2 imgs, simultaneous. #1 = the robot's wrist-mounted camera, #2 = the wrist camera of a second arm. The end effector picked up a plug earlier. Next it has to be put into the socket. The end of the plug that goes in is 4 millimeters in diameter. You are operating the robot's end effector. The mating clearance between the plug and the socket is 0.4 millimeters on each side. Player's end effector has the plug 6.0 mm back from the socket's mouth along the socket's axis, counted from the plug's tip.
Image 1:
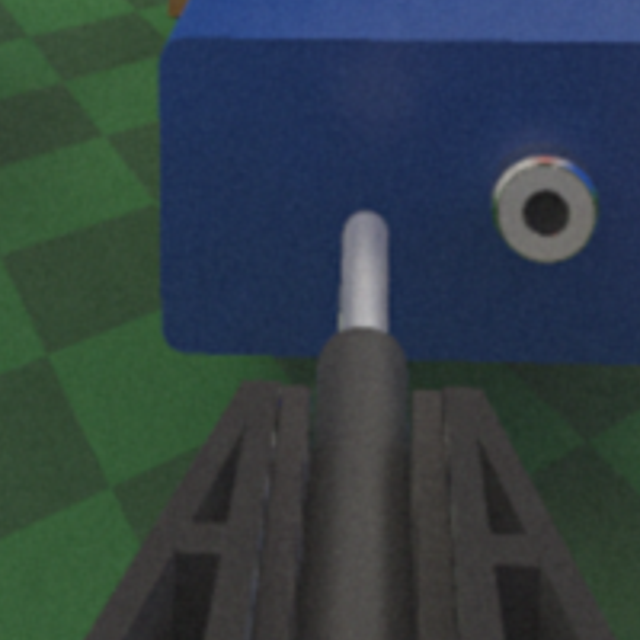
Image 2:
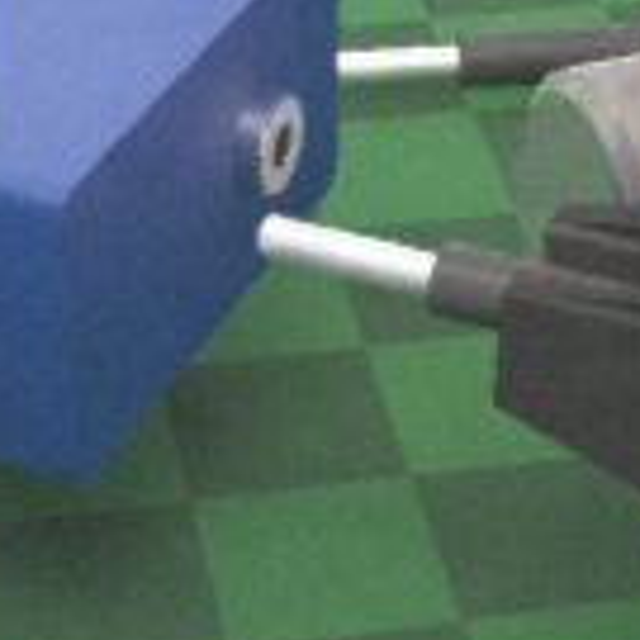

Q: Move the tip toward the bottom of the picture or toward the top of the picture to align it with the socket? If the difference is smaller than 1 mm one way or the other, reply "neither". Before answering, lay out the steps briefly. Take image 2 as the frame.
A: Tip at x=262, y=234, socket at x=282, y=146
Gap along the axis ≈ 6.0 mm
Pushed straight in, it lands at x=205, y=219
Its miss has a component of 90.3 px toward the bottom of the picture
Scale that way ≈ 10.33 px/mm
Offset = 90.3 / 10.33 = 8.7 mm
Answer: up

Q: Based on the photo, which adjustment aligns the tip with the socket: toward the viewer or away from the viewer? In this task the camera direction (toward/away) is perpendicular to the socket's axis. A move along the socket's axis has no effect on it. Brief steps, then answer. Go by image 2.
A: Image 2: tip at x=262, y=234, socket at x=282, y=146
Image 1: tip at x=366, y=229, socket at x=546, y=213
Let g be the gap along the axis, d the offset away from image 2's camera, and s the offset downward in image 2
s ≈ 8.7 mm
In image 2 it looks 0.1 mm out along the axis: 0.93 g + 0.36 d - 0.01 s = 0.1
In image 1 it looks -17.0 mm across the axis (right is positive): 0.71 d - 0.71 s = -17.0
Solving: g = 6.1 mm, d = -15.2 mm
Answer: away

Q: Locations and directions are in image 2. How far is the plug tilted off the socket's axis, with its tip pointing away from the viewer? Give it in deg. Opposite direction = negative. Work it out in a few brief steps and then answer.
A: If it were straight, the plug would be seen about 69° from end-on
It's seen about 71° from end-on
Its back end leans 71 - 69 = 2° away from the viewer, so its tip points toward the viewer
Answer: -2

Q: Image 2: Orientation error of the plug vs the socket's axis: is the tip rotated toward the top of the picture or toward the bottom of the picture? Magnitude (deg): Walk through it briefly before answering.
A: Tip at x=262, y=234
20 mm back along its center line: x=460, y=282
If it were straight, that would be at x=457, y=285
The difference has a component of 3.4 px toward the top of the picture
At about 10.86 px/mm, that's 3.4 / 10.86 = 0.3 mm
Its back end leans asin(0.3 / 20) = 1° that way, so its tip points toward the bottom of the picture
Answer: 1° down
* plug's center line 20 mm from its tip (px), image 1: x=361, y=390
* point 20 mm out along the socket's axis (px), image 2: x=467, y=192
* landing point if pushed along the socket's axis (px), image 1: x=369, y=193
